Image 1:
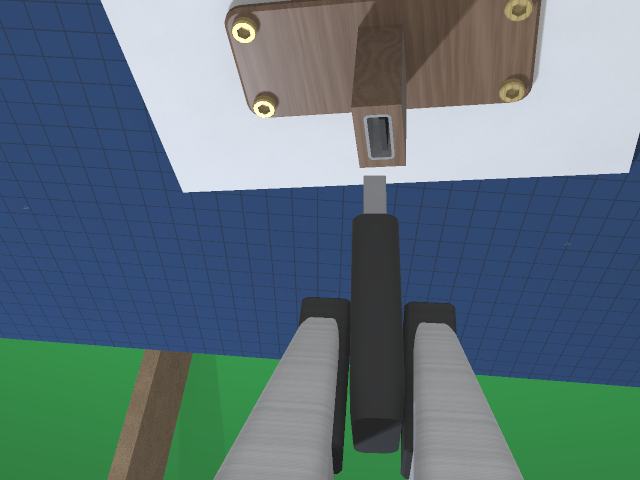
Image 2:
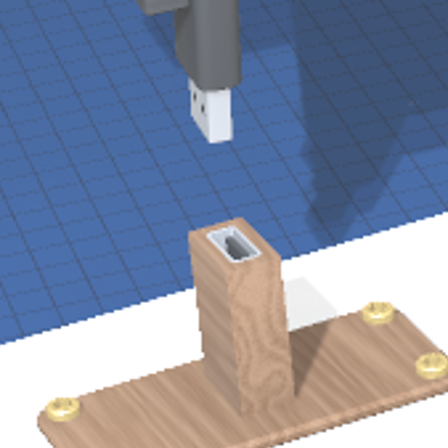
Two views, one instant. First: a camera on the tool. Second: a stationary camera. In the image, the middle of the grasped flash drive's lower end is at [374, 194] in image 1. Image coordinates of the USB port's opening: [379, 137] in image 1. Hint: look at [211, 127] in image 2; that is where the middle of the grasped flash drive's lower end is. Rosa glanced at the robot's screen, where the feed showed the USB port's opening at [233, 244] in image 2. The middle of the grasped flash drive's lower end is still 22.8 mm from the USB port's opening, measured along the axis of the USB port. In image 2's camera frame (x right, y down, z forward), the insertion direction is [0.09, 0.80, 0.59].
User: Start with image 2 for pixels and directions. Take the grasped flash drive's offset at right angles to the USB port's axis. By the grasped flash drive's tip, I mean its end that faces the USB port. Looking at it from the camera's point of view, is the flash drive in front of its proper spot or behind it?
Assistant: behind
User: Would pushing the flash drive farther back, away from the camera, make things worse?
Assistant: Yes
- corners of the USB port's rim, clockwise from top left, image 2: [209, 234], [232, 227], [258, 254], [234, 261]
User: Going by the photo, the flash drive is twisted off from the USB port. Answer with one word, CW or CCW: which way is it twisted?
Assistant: CW
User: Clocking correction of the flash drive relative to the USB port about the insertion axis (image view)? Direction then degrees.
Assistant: CCW 6 deg
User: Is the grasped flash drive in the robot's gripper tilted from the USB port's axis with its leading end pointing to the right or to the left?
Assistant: left
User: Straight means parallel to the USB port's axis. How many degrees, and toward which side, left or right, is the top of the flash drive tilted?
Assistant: 3 degrees, right
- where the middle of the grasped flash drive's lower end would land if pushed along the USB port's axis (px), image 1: [377, 122]
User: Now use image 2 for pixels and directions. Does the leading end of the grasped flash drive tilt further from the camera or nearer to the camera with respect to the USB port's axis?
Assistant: further
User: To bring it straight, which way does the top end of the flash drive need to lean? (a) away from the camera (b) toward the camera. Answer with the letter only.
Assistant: a
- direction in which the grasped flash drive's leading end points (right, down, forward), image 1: [0.04, -0.80, 0.60]
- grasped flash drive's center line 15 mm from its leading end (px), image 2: [208, 56]
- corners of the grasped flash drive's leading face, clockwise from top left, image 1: [363, 174], [385, 174], [384, 212], [363, 212]
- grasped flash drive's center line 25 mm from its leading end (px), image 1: [375, 295]
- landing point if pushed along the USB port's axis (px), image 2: [223, 234]
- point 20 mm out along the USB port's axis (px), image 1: [376, 199]
